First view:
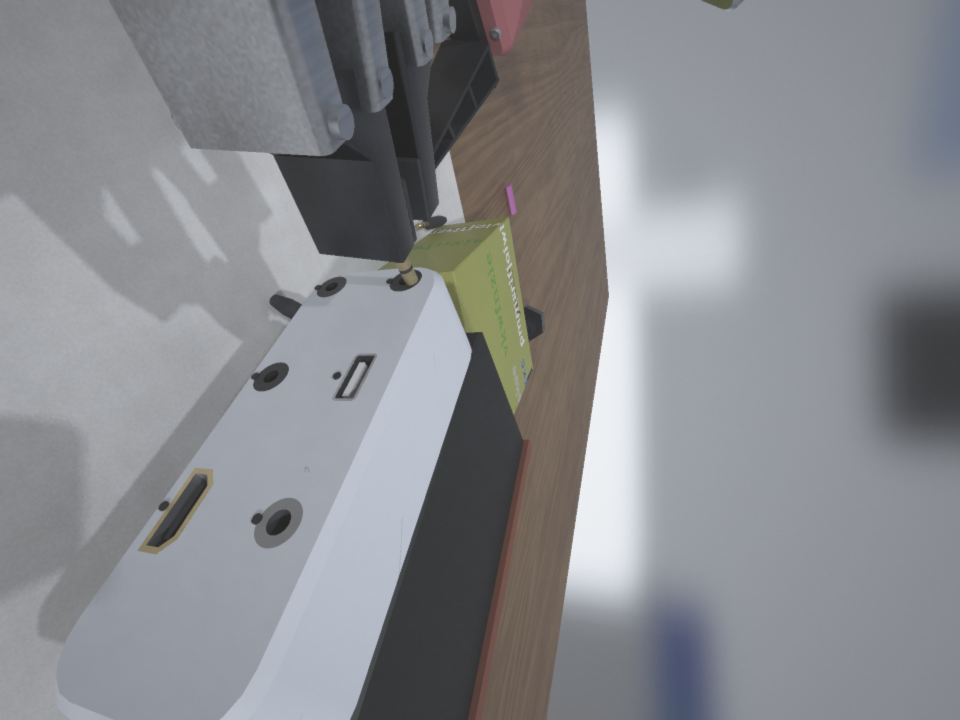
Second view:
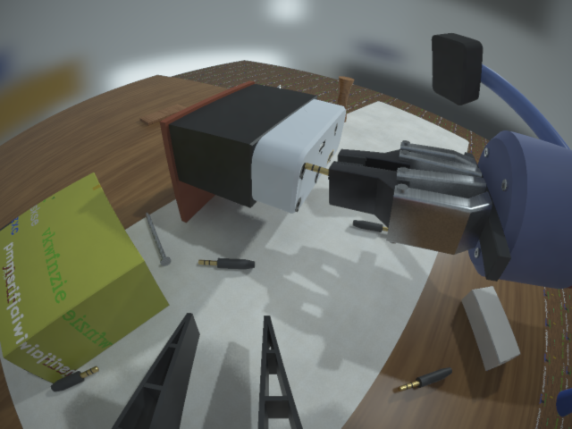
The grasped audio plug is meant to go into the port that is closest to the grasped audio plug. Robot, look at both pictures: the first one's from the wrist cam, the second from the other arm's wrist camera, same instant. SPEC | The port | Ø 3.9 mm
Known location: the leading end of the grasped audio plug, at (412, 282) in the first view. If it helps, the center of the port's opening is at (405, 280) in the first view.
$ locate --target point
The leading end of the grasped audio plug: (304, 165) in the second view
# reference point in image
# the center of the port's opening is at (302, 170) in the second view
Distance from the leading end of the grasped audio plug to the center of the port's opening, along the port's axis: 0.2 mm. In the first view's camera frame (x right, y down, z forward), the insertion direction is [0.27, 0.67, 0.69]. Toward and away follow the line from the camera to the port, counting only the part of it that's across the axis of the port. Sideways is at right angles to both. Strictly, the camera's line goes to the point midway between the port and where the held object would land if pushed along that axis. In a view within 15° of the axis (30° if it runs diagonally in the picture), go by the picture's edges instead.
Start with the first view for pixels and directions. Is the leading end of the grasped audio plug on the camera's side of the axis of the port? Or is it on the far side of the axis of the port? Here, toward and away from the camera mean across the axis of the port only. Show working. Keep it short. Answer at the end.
The first view: leading end at (412, 282), port at (405, 280)
The second view: leading end at (304, 165), port at (302, 170)
Let g be the gap along the axis, d the offset away from the first view's camera, and s the offset to the right in the first view
s ≈ 1.4 mm
In the first view it looks -1.2 mm out along the axis: 0.86 g + 0.51 d = -1.2
In the second view it looks -3.0 mm across the axis (down is positive): 0.93 d - 0.36 s = -3.0
Solving: g = 0.2 mm, d = -2.7 mm
Final answer: camera's side
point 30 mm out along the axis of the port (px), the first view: (353, 172)
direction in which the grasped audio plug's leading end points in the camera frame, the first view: [0.28, 0.66, 0.70]
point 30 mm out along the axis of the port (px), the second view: (357, 188)
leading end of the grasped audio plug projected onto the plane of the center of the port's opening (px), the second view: (304, 165)
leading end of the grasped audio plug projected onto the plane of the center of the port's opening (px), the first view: (412, 283)
